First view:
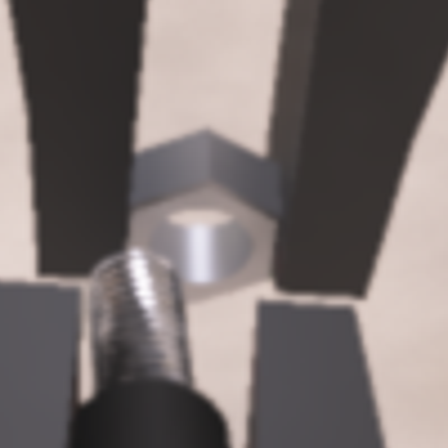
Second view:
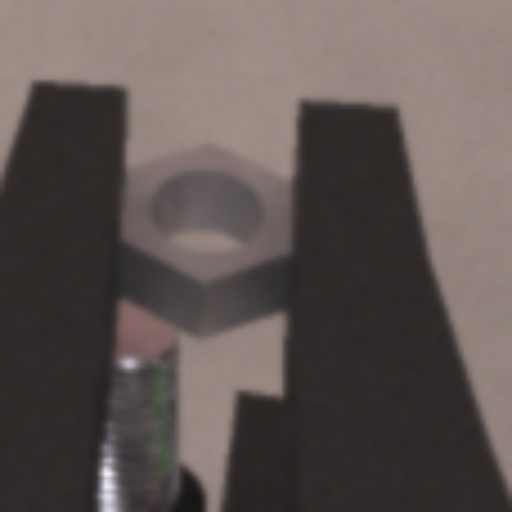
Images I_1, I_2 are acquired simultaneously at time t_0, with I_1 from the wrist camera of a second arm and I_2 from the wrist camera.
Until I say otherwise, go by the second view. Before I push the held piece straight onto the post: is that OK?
No. Swing the held piece's rear end 2° to the left and 8° away from the viewer, pivoting on its leading end. Shift the held piece 4.4 mm to the left. Then push it straight on.
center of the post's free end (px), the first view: (134, 287)
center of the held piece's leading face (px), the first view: (200, 246)
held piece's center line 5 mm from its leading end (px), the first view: (199, 191)
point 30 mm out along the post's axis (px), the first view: (112, 27)
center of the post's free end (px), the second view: (129, 330)
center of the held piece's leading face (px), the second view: (203, 271)
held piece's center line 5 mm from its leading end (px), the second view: (207, 211)
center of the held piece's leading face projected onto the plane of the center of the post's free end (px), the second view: (203, 332)
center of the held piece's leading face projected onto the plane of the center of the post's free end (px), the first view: (206, 292)
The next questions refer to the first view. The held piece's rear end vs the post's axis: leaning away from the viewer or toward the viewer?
toward
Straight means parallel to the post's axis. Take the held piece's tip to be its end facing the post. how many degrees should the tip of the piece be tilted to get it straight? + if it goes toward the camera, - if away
+7°
